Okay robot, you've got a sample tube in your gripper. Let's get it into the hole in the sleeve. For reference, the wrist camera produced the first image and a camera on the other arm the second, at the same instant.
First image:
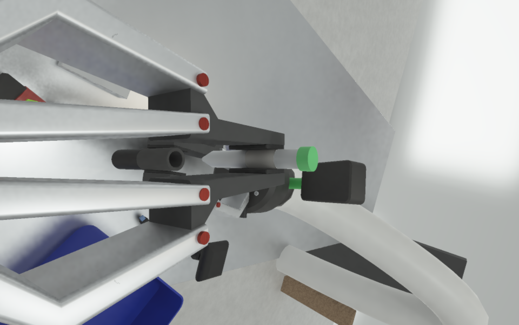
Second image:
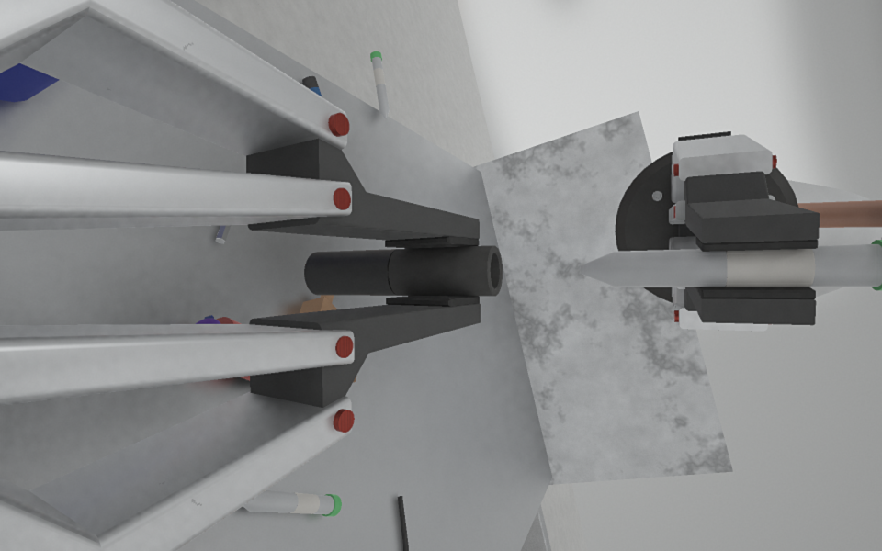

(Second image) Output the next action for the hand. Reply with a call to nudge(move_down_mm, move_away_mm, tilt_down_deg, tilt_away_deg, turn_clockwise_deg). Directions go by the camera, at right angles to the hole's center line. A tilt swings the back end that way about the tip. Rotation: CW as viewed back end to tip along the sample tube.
nudge(0.0, 0.0, 0, 0, 0)
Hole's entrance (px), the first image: (176, 159)
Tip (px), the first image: (203, 159)
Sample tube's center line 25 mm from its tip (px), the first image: (234, 159)
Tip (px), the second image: (581, 269)
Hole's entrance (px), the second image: (496, 270)
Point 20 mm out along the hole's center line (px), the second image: (562, 269)
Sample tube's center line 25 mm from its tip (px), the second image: (677, 268)
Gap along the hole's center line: 25 mm
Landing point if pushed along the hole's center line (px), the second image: (496, 270)
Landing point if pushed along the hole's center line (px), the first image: (176, 159)
